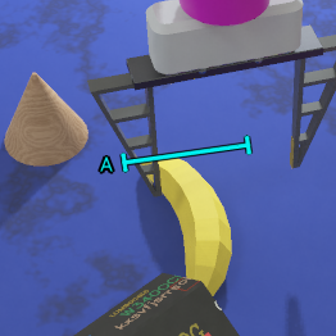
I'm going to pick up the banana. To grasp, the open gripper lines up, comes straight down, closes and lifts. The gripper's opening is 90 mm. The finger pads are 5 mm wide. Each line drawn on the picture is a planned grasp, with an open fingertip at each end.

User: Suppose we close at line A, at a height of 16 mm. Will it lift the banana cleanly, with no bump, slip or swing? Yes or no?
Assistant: No
